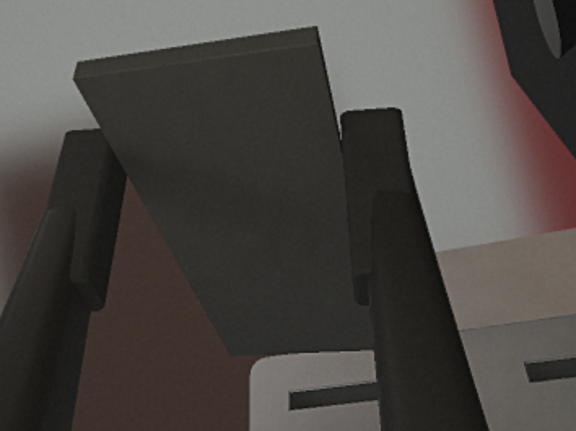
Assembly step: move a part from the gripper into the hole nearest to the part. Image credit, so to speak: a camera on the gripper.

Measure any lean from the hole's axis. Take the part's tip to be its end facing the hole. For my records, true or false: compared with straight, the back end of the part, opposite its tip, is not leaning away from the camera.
True

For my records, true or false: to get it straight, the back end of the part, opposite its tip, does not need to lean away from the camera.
False

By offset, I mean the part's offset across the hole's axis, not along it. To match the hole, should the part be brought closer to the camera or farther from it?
Closer

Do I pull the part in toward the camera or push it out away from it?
Pull it in toward the camera, 4.1 mm.

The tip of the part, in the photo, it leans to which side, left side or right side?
left

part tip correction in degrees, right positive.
4

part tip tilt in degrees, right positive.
-4

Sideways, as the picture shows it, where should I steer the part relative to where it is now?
Further right

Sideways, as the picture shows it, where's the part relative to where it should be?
Too far left

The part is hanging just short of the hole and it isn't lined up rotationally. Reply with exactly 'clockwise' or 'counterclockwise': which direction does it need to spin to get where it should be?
counterclockwise
